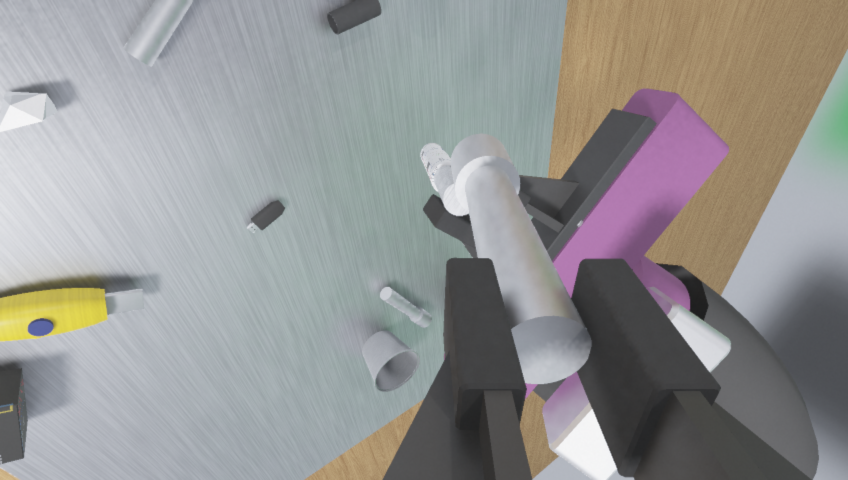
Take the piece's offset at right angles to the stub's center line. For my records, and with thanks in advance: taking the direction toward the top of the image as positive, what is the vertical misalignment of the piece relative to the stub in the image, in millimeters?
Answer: +14.7 mm
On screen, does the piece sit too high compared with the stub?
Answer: Yes
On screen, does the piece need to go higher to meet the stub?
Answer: No
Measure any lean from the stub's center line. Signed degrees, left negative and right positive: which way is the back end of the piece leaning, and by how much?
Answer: -3°
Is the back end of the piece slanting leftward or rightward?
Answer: It slants leftward.
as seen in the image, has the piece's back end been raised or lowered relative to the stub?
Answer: it's been lowered.
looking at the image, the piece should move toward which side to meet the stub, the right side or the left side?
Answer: the left side
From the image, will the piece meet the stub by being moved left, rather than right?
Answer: Yes
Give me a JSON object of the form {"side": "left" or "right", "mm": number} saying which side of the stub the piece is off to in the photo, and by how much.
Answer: {"side": "right", "mm": 6.1}
